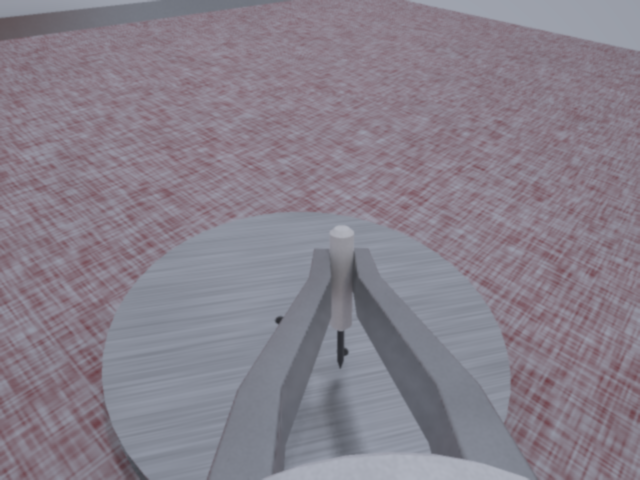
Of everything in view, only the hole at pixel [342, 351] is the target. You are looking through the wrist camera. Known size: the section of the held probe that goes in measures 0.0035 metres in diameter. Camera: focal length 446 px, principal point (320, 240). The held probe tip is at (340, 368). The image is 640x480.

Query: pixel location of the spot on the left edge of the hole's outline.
(337, 350)
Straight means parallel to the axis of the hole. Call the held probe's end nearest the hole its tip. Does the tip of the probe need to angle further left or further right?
Further left
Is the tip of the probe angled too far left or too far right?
Too far right
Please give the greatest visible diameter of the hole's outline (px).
12
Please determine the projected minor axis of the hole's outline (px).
9
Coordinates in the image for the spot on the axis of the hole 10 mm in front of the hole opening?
(344, 338)
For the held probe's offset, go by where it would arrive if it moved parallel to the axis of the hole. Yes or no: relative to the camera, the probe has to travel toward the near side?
No
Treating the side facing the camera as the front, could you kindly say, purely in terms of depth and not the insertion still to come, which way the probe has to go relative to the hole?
Toward the back
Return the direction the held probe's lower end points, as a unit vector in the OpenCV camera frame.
[0.01, 0.90, 0.43]
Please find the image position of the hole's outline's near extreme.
(342, 355)
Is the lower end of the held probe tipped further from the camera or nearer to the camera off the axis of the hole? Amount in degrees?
12° nearer
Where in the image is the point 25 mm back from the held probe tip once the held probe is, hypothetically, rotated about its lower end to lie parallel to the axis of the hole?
(345, 335)
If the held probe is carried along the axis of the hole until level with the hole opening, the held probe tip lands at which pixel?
(339, 374)
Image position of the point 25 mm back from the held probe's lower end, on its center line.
(340, 326)
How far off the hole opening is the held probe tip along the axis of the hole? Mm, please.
5 mm
